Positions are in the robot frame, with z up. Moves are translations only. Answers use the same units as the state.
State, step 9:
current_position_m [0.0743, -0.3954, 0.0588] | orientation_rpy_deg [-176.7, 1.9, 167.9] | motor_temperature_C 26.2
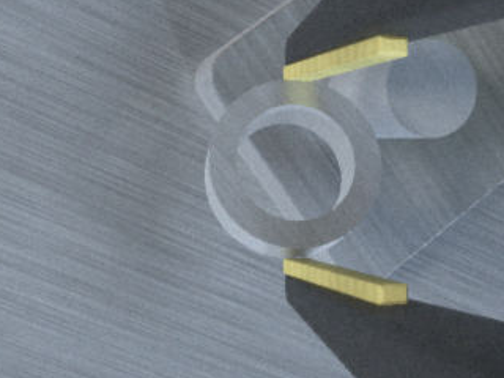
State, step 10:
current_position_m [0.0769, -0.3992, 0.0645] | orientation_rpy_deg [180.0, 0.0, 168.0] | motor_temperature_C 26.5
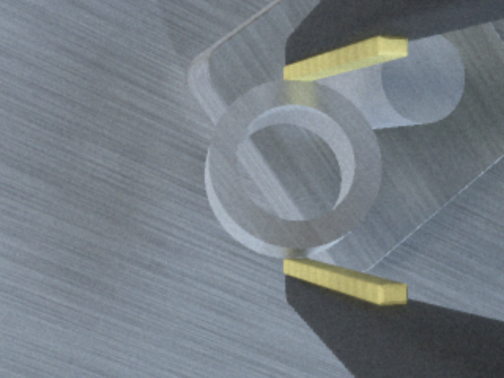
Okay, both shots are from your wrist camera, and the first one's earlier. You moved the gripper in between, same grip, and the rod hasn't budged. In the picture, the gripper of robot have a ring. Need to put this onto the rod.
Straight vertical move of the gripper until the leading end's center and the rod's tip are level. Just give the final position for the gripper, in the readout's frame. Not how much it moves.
[0.0769, -0.3992, 0.0537]

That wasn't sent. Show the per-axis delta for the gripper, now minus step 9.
[0.0026, -0.0038, 0.0057]

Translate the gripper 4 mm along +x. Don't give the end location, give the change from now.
[0.0040, 0.0000, 0.0000]
